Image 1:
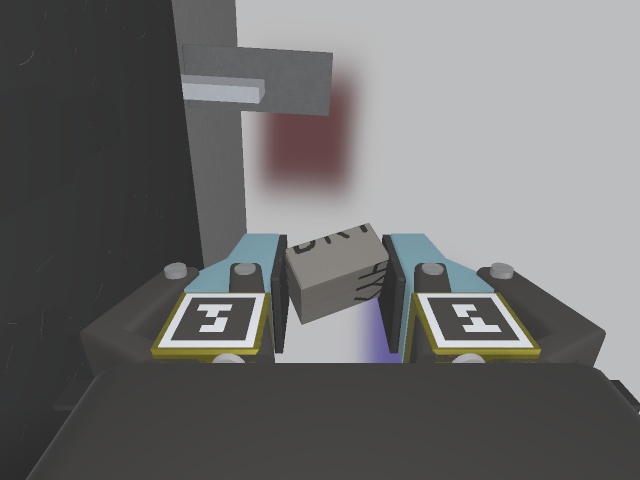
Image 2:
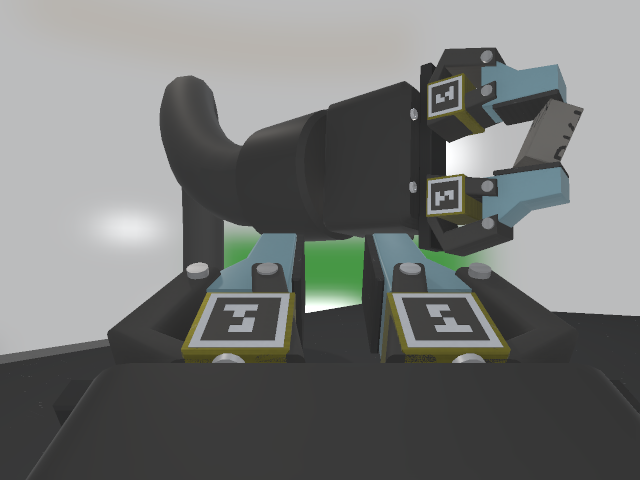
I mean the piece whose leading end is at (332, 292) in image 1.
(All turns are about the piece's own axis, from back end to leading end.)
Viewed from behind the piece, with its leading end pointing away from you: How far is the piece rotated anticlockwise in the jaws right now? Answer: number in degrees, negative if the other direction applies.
23
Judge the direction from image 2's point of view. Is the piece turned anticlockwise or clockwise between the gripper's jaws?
Clockwise
